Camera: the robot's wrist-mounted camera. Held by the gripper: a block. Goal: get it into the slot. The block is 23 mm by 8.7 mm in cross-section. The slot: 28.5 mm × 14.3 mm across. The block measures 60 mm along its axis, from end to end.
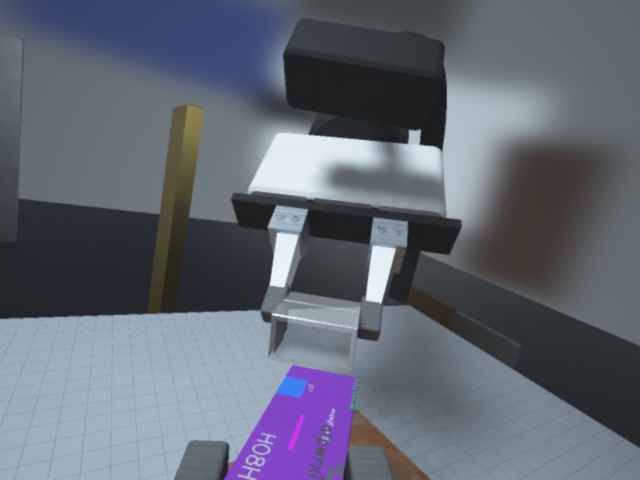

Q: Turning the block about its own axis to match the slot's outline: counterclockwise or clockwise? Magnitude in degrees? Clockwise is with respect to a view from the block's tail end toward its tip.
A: 1° clockwise

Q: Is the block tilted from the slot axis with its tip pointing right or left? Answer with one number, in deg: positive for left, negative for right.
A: -2

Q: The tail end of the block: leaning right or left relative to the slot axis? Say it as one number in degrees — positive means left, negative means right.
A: 2

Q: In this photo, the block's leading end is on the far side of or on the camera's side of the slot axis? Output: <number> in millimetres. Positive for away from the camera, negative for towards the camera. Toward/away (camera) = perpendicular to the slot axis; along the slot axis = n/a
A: 6

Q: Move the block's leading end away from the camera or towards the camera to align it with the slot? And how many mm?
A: 6 mm towards

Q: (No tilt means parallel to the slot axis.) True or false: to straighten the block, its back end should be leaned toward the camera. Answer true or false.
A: false

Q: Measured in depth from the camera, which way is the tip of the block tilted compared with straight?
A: Away from the camera

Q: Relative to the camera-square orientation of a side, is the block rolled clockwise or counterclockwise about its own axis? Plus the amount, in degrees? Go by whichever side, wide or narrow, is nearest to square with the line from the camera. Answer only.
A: 12° counterclockwise
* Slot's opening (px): [311, 344]
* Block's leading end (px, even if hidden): [323, 382]
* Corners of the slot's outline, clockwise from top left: [276, 320], [351, 333], [346, 368], [273, 355]
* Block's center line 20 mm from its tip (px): [311, 416]
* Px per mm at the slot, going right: 2.7
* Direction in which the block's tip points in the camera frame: [0.18, -0.08, 0.98]
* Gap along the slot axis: 11 mm
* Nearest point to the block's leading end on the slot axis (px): [305, 358]
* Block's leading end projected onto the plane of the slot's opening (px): [327, 366]
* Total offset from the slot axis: 10 mm
